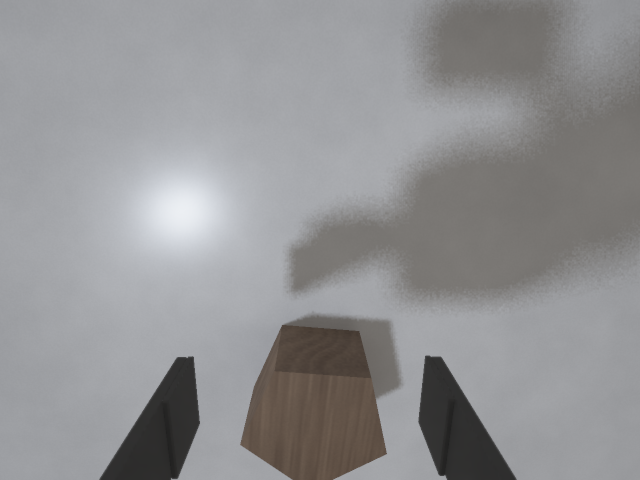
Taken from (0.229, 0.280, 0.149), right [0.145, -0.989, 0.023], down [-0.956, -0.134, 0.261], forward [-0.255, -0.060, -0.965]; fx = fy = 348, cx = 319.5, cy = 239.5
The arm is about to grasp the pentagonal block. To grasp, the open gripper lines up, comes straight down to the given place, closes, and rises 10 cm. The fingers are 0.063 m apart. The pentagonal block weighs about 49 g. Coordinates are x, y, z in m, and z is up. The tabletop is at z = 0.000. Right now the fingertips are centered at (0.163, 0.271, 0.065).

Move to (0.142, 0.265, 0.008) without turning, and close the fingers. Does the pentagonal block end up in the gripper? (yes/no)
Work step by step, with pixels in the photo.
Open fingertips: (249, 345) and (387, 345)
Their height above the table: 0.008 m
Way in: clear.
The fingers overlap it by 0.027 m from their tips.
Width at the pads: 0.046 m
Once gripped, the pads press on it about 20° from head-on.
Weight: about 49 g
Center of mass: (316, 398), 0.021 m horizontally from the middle of where it's gripped
The pads can hold that.
Answer: yes
